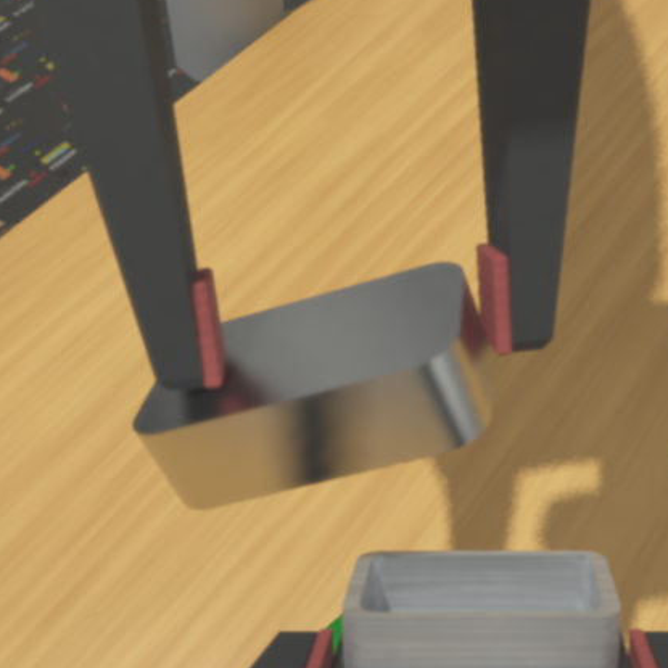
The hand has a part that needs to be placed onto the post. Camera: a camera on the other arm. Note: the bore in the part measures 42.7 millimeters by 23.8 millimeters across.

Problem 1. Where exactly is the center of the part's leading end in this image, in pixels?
(341, 420)
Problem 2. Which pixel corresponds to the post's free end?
(481, 581)
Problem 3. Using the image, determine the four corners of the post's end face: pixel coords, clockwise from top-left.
(359, 550), (603, 550), (624, 616), (338, 616)
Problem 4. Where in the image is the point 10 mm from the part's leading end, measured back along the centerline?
(314, 367)
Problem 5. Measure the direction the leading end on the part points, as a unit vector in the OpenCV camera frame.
[0.30, 0.79, 0.54]
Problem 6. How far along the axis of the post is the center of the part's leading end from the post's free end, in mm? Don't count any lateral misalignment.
26.7 mm
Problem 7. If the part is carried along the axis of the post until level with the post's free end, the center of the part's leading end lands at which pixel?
(347, 583)
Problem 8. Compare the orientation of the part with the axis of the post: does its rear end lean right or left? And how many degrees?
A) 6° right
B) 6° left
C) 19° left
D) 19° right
C
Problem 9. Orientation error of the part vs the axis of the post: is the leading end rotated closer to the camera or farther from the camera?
farther
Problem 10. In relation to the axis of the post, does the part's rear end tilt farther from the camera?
no
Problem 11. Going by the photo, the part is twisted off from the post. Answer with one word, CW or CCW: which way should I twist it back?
CCW
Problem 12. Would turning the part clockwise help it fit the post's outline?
No.
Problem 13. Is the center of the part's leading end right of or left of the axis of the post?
left
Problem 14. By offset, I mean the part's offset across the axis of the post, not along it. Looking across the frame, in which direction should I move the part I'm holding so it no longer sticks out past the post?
To the right.
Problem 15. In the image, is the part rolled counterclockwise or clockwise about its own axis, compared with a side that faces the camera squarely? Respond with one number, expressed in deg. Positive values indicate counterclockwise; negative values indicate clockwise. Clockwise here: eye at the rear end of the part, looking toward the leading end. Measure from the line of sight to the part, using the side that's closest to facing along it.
-23
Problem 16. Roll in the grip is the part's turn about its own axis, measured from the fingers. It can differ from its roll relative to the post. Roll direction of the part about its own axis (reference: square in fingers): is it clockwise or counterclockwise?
clockwise
